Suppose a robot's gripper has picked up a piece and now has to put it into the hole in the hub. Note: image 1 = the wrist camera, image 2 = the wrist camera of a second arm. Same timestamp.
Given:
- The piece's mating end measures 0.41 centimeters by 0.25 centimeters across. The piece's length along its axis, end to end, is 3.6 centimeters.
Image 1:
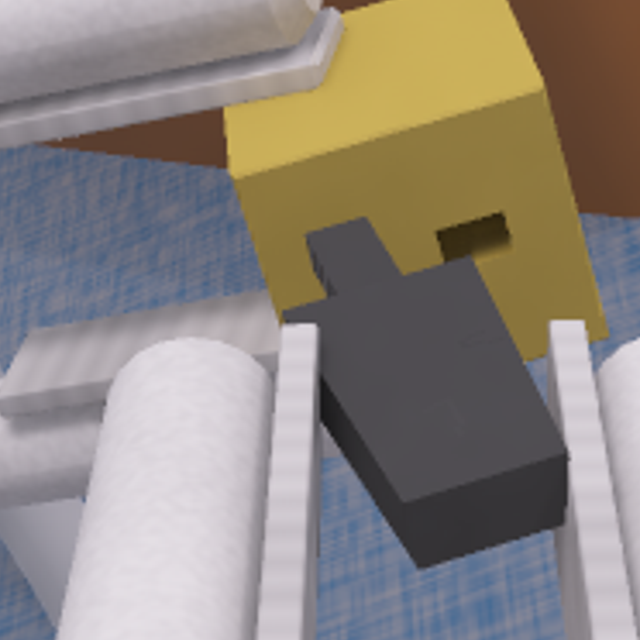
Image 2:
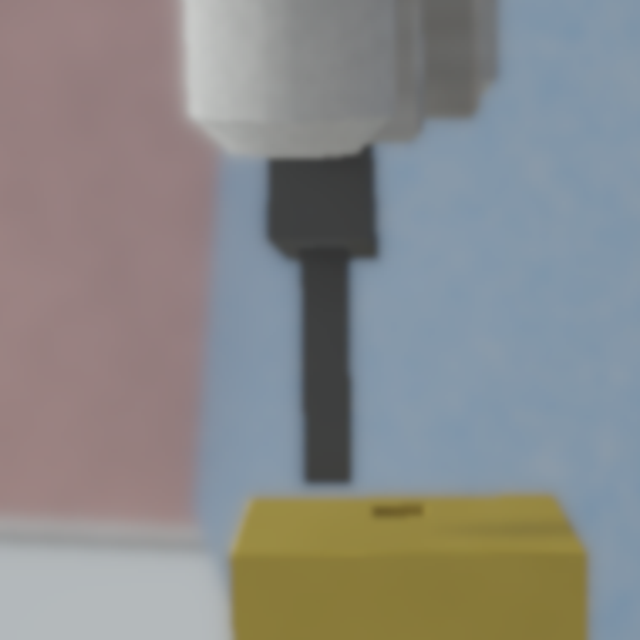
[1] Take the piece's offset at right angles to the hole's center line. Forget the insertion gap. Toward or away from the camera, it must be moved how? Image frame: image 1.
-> Away from the camera

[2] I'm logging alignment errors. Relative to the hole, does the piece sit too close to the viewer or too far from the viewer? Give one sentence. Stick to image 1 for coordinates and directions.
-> It sits too close to the viewer.

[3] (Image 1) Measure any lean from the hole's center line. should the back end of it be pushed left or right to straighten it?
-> left

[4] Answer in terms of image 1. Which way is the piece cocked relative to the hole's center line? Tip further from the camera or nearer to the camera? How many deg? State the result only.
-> 0°

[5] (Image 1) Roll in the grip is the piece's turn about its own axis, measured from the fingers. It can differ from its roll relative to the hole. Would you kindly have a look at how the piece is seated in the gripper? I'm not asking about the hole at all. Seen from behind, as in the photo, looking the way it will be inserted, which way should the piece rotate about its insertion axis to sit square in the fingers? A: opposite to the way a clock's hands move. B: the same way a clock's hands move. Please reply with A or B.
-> B

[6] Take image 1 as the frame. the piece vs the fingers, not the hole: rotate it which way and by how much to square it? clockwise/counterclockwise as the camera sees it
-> clockwise, 11°

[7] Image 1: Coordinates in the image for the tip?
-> (338, 241)

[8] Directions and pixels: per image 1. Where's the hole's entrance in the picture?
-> (475, 241)

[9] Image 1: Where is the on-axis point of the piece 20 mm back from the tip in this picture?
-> (415, 375)

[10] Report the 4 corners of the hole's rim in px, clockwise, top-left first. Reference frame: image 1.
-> (434, 231), (503, 211), (515, 252), (447, 272)

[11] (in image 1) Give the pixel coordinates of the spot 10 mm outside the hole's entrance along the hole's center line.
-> (496, 309)

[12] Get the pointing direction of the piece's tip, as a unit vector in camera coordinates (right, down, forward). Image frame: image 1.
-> [-0.26, -0.38, 0.89]

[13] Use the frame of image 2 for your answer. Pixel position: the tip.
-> (328, 485)

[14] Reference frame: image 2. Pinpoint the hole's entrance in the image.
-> (399, 510)

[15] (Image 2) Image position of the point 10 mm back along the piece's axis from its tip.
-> (325, 302)

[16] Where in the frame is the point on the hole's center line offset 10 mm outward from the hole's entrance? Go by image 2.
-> (397, 340)

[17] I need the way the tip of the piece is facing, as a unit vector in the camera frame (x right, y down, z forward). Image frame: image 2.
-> [0.01, 1.00, 0.06]

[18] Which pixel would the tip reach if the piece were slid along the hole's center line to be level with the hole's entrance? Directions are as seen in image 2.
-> (329, 534)

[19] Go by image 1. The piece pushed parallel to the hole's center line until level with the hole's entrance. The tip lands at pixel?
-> (335, 224)
